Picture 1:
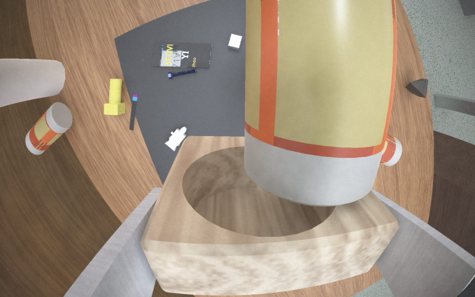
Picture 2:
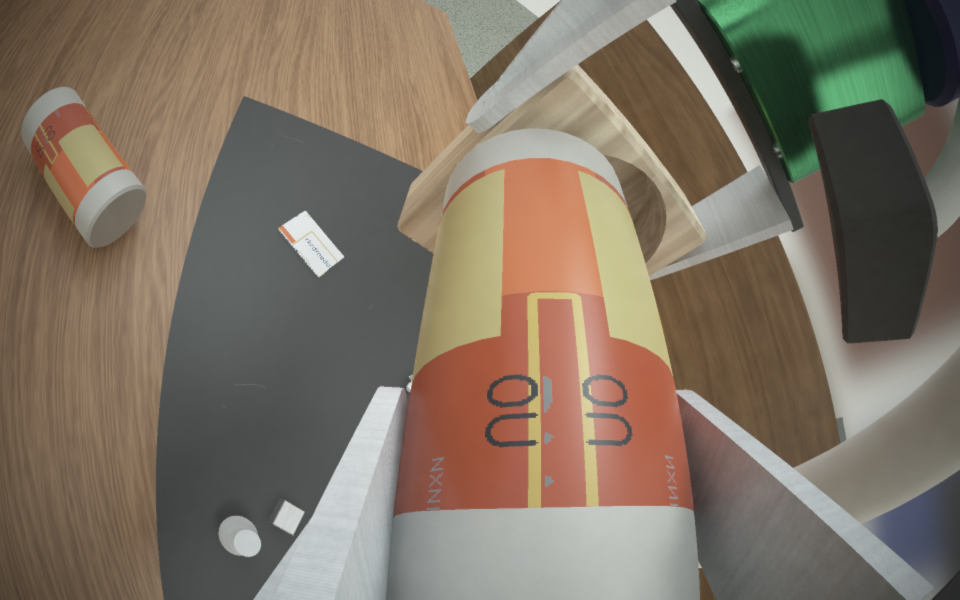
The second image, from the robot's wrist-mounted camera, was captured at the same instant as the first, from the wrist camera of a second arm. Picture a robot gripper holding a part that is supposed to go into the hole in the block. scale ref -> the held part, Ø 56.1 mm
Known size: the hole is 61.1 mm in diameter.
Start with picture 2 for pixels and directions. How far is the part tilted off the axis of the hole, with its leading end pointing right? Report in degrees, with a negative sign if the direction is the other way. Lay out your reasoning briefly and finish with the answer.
Leading end at [533, 203]
50 mm back along its center line: [540, 334]
If it were straight, that would be at [542, 327]
The difference has a component of 3.9 px left
At about 4.23 px/mm, that's 3.9 / 4.23 = 0.9 mm
Its rear end leans asin(0.9 / 50) = 1° that way, so its leading end points right
Answer: +1
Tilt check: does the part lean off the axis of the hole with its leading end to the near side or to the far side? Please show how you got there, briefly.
If it were straight, the part would be seen about 35° from end-on
It's seen about 38° from end-on
Its rear end leans 38 - 35 = 3° to the far side, so its leading end points to the near side
Answer: Near side
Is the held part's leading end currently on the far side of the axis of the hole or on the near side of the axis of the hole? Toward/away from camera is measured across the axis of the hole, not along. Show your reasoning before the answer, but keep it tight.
Picture 2: leading end at [533, 203], hole at [582, 231]
Picture 1: leading end at [309, 169], hole at [261, 177]
Let g be the gap along the axis, d the offset away from picture 2's camera, and s the offset to the right in picture 2
s ≈ -14.5 mm
In picture 2 it looks -12.2 mm out along the axis: 0.64 g + 0.77 d + 0.06 s = -12.2
In picture 1 it looks 20.1 mm across the axis (right is positive): -0.94 d - 0.35 s = 20.1
Solving: g = 1.5 mm, d = -16.0 mm
Answer: Near side
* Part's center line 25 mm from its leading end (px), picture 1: [317, 111]
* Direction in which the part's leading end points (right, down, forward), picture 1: [-0.01, 0.93, 0.37]
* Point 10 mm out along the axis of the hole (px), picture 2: [586, 250]
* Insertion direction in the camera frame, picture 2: [0.05, -0.74, 0.67]
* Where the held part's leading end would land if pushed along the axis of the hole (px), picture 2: [533, 200]
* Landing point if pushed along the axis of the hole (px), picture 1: [308, 172]
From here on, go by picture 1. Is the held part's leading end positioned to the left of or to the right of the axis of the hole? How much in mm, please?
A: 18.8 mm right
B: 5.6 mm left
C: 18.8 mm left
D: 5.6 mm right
A
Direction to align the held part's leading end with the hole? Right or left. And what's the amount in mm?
18.8 mm left
